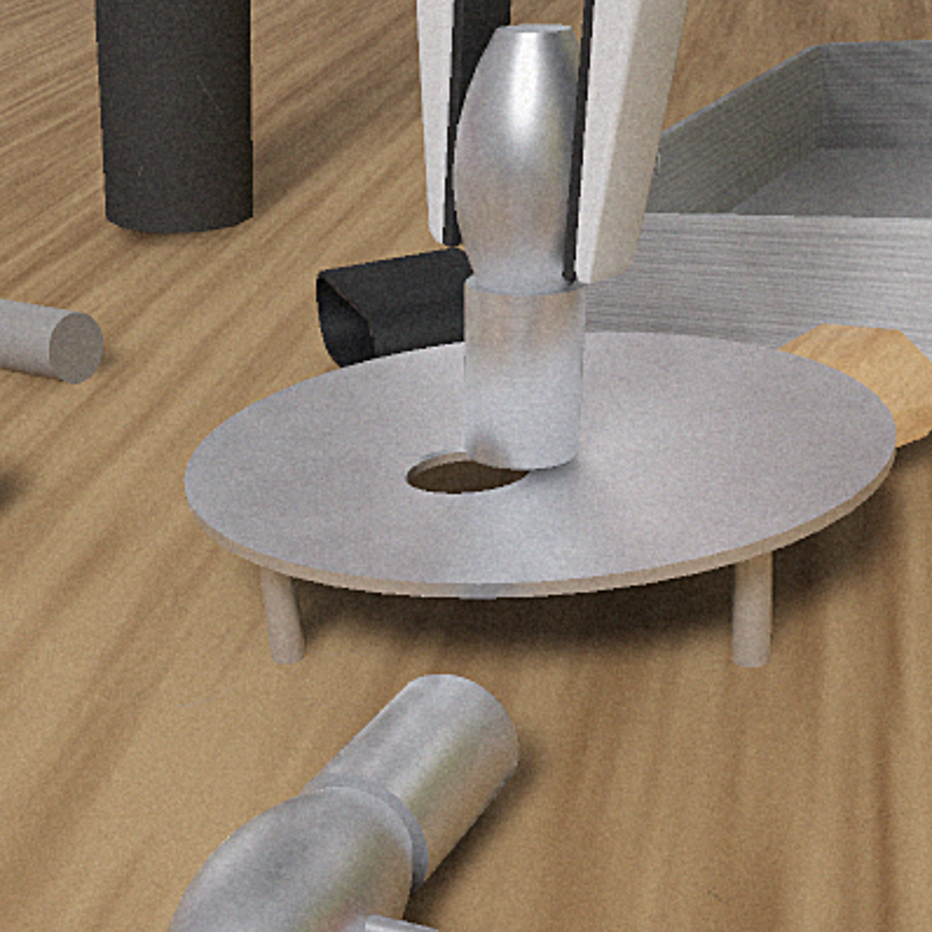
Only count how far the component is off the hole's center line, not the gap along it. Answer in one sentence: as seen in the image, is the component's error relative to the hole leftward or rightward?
Its error is rightward.
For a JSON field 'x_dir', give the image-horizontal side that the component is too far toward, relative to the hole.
right
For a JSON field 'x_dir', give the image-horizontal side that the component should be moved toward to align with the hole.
left
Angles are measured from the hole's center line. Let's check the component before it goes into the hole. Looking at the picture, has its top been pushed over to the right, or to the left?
Right
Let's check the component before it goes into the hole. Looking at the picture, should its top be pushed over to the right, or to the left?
Left
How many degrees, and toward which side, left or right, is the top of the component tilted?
5 degrees, right
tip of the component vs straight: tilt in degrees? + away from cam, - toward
-2°
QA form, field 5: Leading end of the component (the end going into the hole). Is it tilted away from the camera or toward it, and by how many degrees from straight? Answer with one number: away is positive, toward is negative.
-2°
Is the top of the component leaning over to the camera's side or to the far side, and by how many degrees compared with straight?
To the far side, 2 degrees.
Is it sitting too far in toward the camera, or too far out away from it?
Too far out away from it
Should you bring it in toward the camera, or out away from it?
In toward the camera
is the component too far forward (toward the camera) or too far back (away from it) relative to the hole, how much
too far back, 3 mm
